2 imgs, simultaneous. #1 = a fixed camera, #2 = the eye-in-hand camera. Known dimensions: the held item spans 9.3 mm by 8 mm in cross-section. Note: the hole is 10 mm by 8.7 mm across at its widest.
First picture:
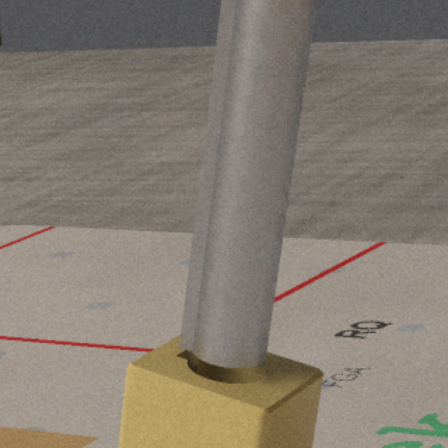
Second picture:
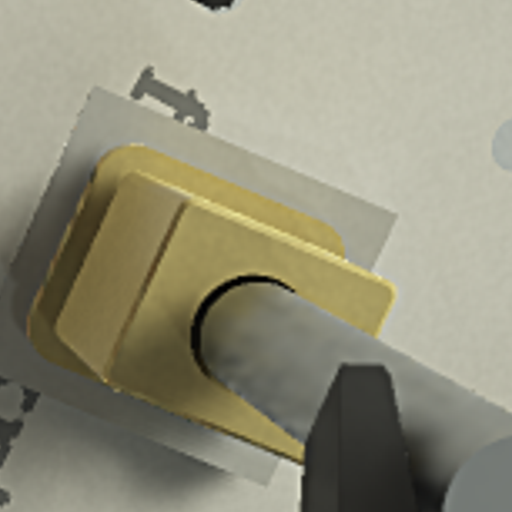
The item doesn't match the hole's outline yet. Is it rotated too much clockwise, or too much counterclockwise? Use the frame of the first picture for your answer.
It's rotated too much counterclockwise.

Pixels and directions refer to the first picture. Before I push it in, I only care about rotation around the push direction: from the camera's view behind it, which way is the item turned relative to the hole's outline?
Counterclockwise
